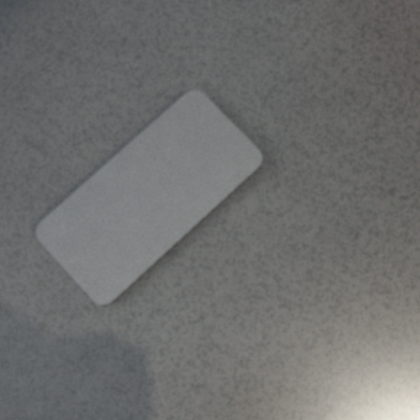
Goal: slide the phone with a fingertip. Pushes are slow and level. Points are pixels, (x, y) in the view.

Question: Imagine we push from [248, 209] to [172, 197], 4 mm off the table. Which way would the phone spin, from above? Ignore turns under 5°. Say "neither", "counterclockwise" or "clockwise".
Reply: counterclockwise
